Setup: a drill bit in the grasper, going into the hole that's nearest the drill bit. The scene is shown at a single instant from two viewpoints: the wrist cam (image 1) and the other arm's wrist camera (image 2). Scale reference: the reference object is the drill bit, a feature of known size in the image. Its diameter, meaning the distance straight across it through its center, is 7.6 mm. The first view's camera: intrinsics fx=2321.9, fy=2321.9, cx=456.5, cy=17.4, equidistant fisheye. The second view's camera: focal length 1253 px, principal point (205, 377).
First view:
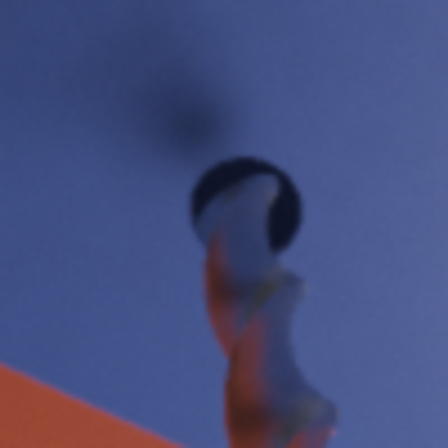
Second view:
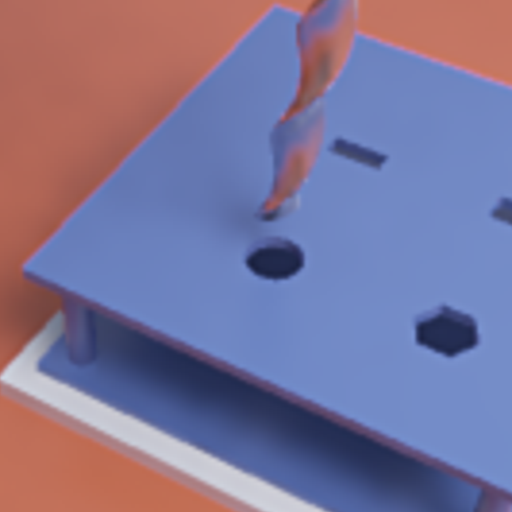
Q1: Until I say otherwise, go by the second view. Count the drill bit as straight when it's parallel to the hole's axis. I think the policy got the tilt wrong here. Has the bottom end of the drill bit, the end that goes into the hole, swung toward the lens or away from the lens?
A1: away
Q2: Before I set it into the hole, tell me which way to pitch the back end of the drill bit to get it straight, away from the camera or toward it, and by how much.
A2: Away from the camera by 5°
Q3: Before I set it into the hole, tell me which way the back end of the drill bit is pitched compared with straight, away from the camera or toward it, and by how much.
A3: Toward the camera by 5°
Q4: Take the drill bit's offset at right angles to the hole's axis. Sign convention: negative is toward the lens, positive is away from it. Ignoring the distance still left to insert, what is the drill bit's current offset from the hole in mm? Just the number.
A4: 3.0
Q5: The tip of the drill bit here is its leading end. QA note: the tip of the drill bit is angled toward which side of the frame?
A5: Left
